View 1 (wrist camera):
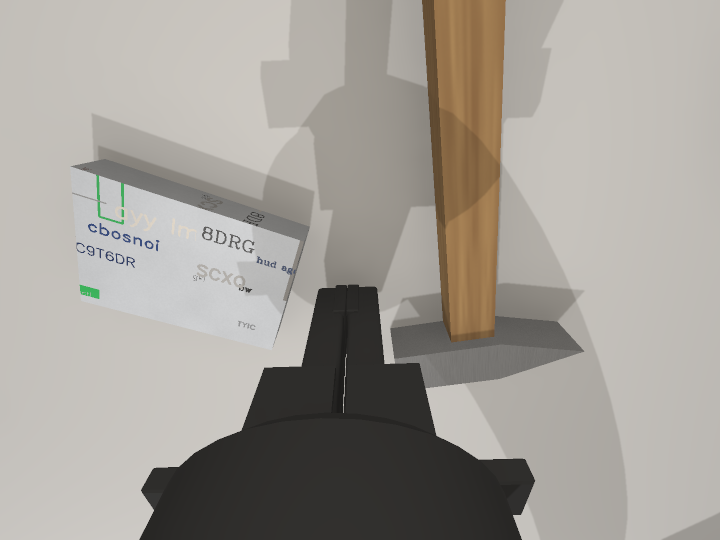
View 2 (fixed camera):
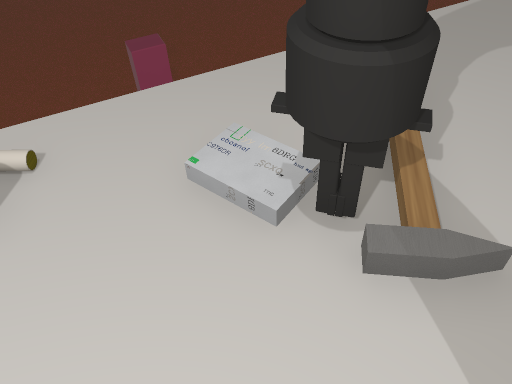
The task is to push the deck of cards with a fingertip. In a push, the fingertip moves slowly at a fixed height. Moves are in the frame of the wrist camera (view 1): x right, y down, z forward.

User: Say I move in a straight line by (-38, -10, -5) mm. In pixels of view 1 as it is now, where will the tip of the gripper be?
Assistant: (270, 286)

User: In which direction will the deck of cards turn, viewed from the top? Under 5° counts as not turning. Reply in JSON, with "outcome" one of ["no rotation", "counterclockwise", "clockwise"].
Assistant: {"outcome": "no rotation"}
